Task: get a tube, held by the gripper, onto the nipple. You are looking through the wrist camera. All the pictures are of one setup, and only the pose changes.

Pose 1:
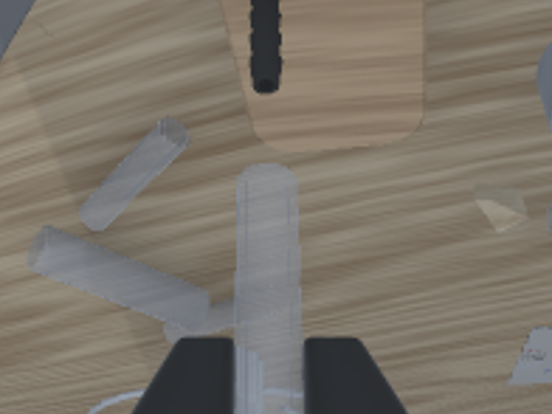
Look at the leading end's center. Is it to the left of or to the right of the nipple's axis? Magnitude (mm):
0.0 mm

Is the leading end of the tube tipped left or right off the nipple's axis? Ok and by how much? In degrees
0 deg

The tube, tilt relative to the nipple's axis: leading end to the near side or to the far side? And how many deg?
0 deg

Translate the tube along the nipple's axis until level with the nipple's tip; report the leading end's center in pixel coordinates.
(266, 85)

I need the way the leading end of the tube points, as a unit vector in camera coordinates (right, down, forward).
[0.00, -0.90, 0.44]

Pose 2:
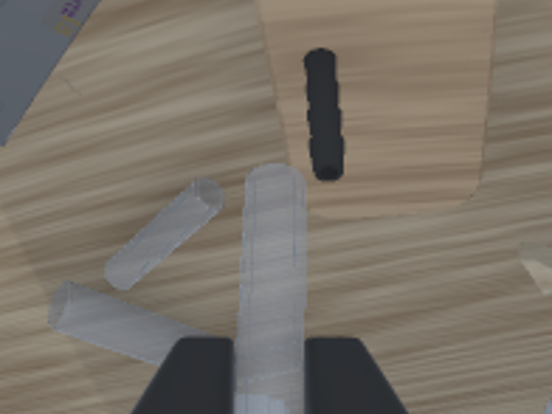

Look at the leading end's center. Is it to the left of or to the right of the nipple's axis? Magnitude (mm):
8.8 mm left

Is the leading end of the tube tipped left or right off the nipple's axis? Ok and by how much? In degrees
2 deg right

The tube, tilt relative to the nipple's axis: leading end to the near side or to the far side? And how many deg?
0 deg

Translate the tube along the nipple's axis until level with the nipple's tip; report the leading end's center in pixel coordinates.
(275, 176)

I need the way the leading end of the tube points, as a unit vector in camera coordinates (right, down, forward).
[0.04, -0.89, 0.45]
